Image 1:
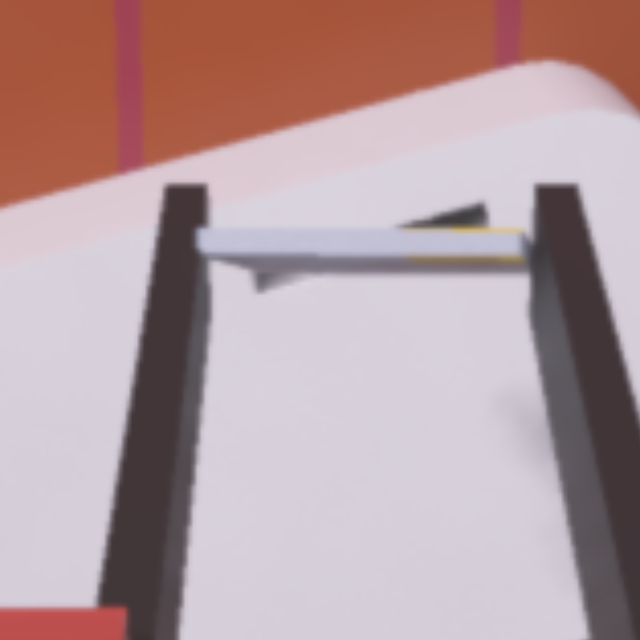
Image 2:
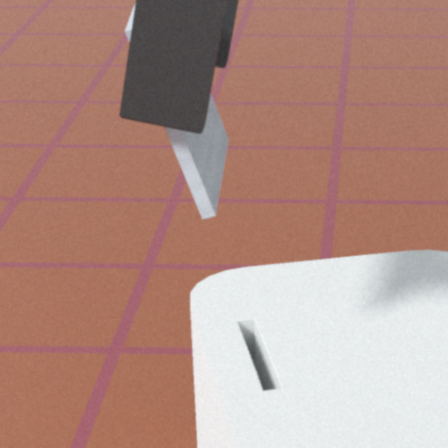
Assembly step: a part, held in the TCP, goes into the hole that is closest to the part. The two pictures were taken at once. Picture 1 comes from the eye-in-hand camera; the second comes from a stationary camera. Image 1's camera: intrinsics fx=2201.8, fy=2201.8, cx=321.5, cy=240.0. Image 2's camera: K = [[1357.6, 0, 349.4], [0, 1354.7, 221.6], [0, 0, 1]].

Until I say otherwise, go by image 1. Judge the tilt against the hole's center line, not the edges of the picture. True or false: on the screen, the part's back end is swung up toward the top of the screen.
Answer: True
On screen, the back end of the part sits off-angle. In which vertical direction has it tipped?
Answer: Up
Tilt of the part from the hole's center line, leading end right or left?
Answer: right
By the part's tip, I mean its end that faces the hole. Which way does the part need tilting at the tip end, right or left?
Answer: Left
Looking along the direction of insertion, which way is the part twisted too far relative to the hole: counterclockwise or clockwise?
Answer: clockwise
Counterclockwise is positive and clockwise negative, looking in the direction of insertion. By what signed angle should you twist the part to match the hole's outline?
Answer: +15°
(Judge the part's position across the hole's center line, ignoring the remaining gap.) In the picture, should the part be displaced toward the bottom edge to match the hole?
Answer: Yes
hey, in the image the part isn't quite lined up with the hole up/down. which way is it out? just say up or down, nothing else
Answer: up
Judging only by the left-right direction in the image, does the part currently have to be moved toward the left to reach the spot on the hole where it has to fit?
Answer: Yes
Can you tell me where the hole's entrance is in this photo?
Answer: [371, 248]
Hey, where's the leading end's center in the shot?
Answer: [397, 262]
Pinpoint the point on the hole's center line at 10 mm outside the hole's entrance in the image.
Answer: [376, 272]
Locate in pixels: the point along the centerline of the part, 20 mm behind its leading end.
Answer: [375, 250]
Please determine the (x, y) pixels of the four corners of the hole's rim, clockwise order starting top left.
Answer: [249, 267], [485, 202], [492, 229], [257, 294]
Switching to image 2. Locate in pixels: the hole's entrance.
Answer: [258, 352]
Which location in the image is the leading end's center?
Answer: [216, 178]
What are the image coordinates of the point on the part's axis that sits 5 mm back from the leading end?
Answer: [205, 151]
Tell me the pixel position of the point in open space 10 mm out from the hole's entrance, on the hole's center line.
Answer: [257, 297]
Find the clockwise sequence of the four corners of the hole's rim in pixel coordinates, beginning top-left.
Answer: [237, 320], [254, 318], [282, 387], [263, 390]
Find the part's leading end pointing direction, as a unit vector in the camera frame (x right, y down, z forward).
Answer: [0.28, 0.82, 0.50]
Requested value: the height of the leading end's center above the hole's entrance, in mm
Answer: 30
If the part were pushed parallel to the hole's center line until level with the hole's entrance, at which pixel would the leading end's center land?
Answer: [223, 349]
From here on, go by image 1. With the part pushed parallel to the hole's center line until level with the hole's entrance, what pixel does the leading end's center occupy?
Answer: [378, 192]
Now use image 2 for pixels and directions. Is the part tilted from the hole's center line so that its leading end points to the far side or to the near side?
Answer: far side
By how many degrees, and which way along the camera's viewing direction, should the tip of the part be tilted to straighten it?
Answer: 7° toward the camera
